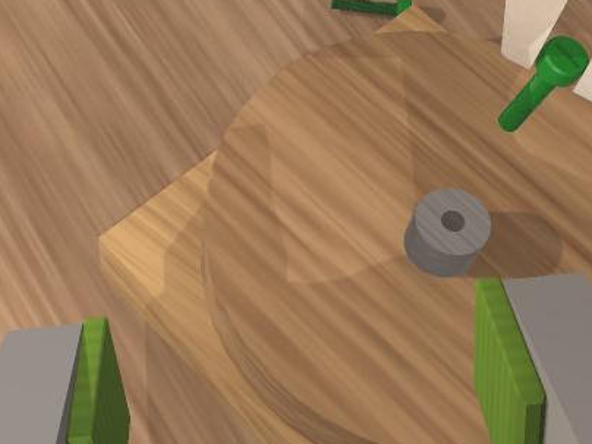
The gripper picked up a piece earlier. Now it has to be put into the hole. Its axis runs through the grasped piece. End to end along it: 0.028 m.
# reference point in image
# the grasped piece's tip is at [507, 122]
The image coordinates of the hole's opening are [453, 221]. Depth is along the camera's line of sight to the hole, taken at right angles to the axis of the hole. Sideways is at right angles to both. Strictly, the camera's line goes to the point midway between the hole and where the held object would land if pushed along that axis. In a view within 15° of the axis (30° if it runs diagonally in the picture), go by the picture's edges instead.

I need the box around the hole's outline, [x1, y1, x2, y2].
[441, 210, 465, 231]
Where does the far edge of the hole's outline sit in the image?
[458, 212]
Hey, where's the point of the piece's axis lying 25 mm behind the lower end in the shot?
[561, 62]
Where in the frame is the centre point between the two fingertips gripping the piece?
[554, 74]
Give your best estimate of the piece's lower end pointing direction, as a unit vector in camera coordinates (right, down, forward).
[-0.16, 0.36, 0.92]
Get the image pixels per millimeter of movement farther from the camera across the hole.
3.3
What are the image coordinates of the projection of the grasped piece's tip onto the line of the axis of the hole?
[503, 130]
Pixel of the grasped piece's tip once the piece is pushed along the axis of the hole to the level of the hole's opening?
[457, 213]
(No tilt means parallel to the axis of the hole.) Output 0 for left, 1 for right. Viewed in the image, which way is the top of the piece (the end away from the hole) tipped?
1
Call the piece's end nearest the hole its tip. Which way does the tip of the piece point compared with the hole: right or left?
Left
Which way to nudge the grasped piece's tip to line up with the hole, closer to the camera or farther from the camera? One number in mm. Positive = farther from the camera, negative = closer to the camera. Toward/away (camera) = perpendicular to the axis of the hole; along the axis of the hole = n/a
-2.5
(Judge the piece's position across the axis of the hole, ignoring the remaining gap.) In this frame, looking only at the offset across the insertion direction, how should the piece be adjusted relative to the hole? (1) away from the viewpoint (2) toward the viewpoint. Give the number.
2
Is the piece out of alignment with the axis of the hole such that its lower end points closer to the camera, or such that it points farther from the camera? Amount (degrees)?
Farther, 1°
